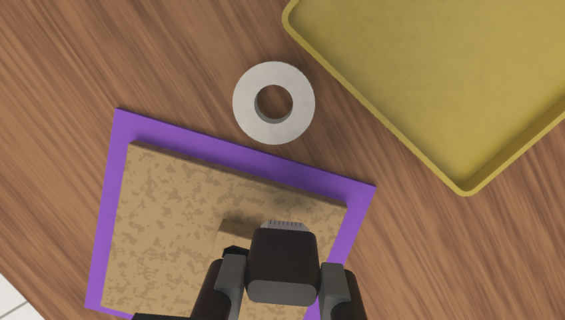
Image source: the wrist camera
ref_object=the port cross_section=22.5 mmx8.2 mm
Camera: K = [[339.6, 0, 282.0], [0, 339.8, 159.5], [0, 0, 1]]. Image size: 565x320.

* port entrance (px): [246, 256]
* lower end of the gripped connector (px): [284, 228]
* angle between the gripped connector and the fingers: 0°
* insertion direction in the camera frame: [0.03, -0.30, 0.95]
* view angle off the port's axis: 34°
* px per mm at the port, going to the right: 2.1
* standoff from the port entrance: 1.1 mm
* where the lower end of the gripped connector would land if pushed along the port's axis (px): [284, 227]

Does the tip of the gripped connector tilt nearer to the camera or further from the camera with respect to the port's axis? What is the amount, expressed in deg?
0°

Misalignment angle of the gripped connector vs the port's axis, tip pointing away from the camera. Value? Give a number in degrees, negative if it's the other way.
0

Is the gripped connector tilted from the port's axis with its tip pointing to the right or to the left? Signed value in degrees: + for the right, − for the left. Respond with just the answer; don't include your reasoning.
0

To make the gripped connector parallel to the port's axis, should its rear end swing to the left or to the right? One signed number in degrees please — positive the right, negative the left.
0

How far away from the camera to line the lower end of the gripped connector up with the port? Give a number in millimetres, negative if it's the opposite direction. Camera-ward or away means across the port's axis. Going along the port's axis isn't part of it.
18.1

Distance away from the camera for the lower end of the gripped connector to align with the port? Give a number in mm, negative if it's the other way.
18.1

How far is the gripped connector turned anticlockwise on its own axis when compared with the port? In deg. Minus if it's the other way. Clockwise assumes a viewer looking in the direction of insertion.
13

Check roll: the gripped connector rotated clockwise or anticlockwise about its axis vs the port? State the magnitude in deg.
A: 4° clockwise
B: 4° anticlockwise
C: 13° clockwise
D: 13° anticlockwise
D

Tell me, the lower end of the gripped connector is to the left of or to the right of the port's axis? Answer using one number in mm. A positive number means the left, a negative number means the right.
-15.3

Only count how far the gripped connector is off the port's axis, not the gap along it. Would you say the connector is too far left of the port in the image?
No
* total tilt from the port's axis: 0°
